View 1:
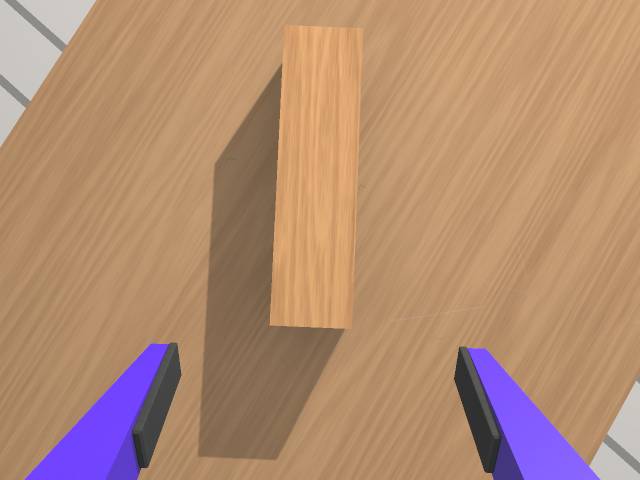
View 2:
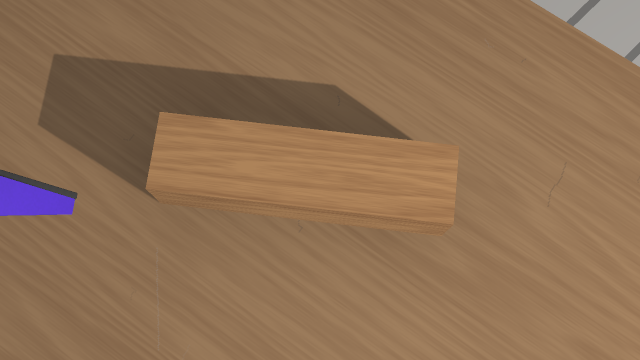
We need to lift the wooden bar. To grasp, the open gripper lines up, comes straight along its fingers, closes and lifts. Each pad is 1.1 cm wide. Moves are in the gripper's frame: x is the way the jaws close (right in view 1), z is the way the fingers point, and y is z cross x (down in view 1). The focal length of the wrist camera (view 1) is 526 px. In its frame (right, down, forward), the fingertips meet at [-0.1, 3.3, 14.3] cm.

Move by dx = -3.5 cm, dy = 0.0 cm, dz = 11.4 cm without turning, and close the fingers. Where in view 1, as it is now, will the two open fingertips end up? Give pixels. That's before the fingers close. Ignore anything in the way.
[164, 200] and [325, 202]

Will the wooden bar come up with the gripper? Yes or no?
No

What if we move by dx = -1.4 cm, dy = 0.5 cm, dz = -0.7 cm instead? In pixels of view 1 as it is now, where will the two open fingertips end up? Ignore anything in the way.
[123, 391] and [407, 395]

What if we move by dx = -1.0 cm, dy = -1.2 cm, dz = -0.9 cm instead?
[127, 343] and [431, 347]

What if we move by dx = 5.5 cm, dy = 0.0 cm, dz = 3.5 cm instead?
[371, 292] and [598, 296]

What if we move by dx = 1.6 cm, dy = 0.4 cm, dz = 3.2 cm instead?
[252, 307] and [480, 310]

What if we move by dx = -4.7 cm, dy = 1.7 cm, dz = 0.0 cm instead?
[22, 402] and [285, 406]

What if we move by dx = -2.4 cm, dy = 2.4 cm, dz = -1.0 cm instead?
[92, 449] and [365, 453]

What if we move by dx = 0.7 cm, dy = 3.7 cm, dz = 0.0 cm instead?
[215, 456] and [463, 459]
